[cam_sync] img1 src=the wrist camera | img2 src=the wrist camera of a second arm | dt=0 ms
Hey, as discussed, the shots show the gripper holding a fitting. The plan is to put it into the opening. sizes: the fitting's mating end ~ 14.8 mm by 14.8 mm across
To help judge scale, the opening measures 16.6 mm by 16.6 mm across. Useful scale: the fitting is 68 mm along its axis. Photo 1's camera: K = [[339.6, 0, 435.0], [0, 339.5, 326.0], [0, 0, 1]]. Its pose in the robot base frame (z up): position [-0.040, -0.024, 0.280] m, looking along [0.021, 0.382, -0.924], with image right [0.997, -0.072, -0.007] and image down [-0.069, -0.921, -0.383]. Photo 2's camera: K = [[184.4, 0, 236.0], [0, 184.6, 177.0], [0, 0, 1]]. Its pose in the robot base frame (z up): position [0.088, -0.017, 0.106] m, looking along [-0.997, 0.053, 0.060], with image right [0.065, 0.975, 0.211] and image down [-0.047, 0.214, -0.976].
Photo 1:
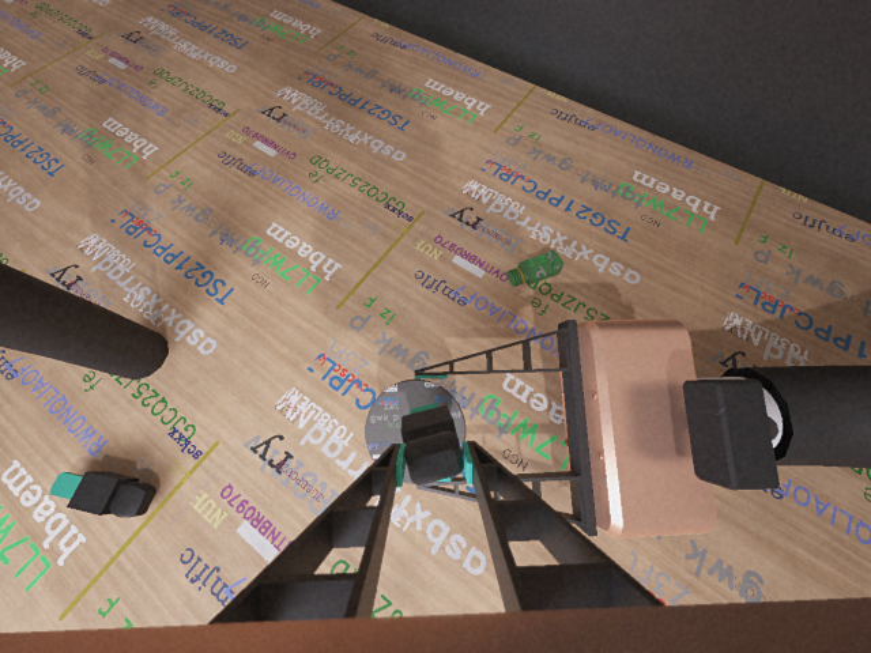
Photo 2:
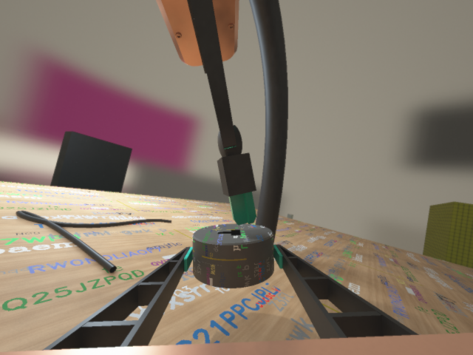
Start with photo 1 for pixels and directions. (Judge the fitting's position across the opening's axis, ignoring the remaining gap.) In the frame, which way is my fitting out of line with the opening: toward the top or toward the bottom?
top
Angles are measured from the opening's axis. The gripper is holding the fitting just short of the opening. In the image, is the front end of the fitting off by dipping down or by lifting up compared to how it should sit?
up
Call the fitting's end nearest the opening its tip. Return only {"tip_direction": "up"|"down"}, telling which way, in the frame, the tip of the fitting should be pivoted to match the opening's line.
{"tip_direction": "down"}
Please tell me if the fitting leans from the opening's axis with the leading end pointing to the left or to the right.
Left
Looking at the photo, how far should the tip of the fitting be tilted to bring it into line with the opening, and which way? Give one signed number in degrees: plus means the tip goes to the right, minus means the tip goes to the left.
4.0°
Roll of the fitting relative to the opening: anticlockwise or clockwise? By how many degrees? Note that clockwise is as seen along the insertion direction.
Anticlockwise, 11.9°
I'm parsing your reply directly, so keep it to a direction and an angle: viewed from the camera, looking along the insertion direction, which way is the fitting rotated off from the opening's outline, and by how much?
counterclockwise 11.9°
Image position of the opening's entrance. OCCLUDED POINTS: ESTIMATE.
[421, 435]
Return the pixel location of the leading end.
[426, 416]
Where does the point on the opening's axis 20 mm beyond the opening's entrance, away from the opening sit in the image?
[419, 441]
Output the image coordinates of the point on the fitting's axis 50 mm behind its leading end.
[432, 449]
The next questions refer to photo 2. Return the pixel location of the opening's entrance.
[229, 232]
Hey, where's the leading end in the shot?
[244, 223]
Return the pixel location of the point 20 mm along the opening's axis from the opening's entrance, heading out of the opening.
[228, 204]
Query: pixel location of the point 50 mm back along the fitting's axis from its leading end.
[231, 154]
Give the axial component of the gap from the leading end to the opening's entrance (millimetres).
7.2 mm
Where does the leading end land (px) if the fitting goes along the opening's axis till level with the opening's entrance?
[244, 233]
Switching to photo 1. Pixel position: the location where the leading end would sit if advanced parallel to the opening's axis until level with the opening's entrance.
[426, 415]
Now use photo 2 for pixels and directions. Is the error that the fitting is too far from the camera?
No
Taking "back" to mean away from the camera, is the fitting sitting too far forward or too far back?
too far forward
